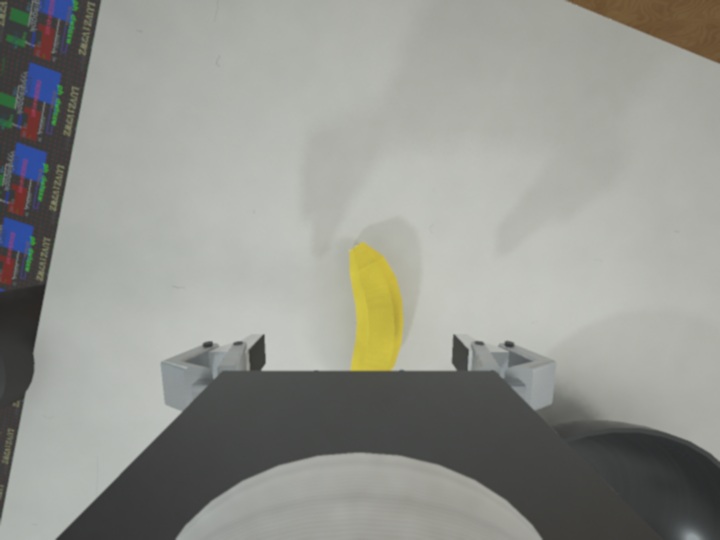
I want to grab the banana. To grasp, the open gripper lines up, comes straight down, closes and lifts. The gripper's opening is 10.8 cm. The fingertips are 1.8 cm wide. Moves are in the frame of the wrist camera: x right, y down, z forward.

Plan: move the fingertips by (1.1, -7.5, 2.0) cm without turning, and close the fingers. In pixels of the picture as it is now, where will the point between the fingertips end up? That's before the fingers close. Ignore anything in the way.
(376, 224)

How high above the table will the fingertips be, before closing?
1.6 cm

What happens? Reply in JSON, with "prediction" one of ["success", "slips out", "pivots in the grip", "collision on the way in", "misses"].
{"prediction": "misses"}
